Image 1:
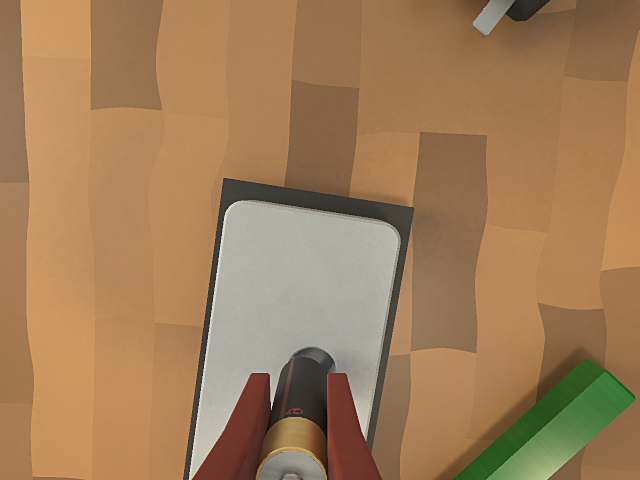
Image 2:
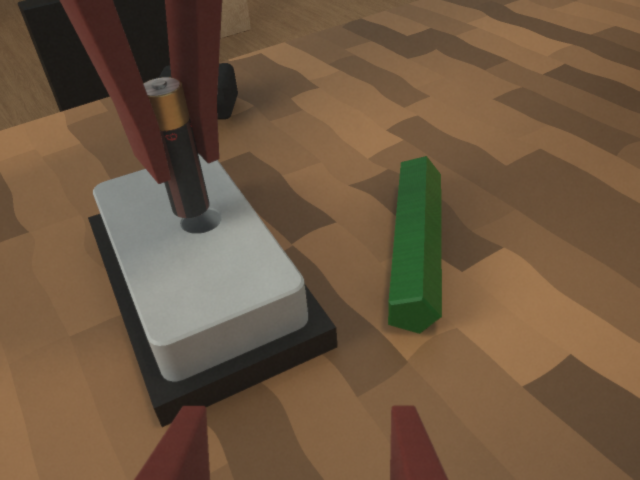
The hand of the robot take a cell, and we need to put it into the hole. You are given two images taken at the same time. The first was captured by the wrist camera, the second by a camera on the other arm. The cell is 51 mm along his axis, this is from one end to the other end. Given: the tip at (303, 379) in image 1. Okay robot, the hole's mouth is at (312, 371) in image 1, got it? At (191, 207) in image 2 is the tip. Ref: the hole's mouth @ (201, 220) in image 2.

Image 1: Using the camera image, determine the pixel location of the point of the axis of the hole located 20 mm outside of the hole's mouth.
(310, 399)
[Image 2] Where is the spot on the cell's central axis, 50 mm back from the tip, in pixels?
(159, 86)
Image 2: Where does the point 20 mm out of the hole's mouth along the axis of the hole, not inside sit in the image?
(190, 178)
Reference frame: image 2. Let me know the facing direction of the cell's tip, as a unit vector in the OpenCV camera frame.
[0.06, 0.76, 0.65]
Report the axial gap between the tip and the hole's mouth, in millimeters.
7 mm
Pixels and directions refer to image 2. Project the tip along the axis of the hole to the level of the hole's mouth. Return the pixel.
(195, 222)
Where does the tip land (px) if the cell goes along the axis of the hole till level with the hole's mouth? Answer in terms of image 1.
(304, 370)
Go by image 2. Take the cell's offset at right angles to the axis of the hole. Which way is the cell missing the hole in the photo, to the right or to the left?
It's missing it to the left.
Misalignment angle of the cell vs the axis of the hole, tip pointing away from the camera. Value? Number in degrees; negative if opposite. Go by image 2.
0
